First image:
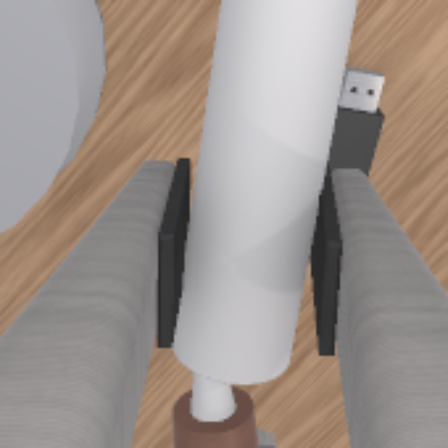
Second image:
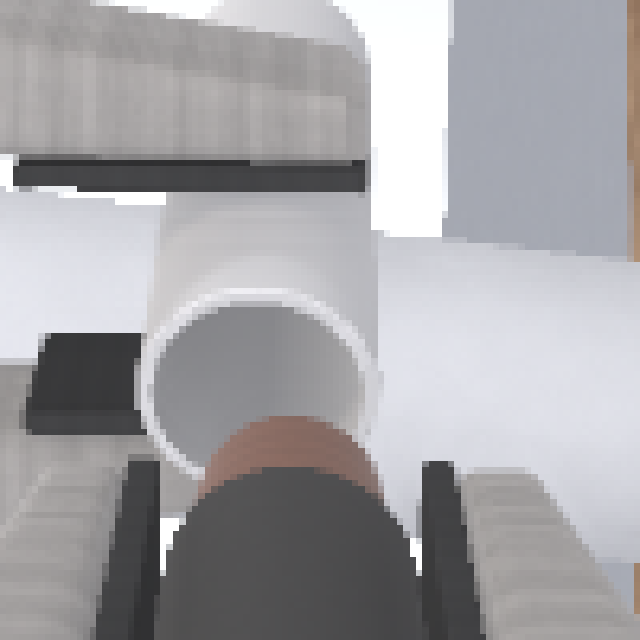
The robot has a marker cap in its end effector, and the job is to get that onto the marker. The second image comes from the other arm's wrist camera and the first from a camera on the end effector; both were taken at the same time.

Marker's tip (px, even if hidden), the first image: [209, 358]
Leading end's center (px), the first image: [230, 350]
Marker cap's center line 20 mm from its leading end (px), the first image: [252, 220]
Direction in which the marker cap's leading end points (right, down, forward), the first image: [-0.15, 0.94, 0.30]
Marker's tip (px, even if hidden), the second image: [291, 456]
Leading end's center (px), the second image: [257, 395]
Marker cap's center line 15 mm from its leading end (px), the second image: [264, 289]
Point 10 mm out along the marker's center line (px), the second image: [291, 406]
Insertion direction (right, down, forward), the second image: [-0.02, 0.30, -0.95]
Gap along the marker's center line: 2.7 mm
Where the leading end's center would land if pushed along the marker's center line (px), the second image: [257, 408]
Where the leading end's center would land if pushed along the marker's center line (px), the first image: [231, 367]
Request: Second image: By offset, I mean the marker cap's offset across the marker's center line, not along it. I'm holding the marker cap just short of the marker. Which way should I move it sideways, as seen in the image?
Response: Right.
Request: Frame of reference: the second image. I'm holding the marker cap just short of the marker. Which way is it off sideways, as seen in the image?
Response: Left.
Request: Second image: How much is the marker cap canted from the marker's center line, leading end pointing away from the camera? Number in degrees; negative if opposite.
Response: 12
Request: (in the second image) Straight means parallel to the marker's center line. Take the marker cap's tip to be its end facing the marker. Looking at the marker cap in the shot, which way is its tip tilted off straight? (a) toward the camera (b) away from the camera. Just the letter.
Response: b
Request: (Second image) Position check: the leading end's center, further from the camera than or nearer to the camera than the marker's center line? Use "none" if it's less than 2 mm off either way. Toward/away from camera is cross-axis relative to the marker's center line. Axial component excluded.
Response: Nearer
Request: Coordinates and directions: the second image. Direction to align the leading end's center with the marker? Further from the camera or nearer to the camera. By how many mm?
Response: Further, 3.3 mm
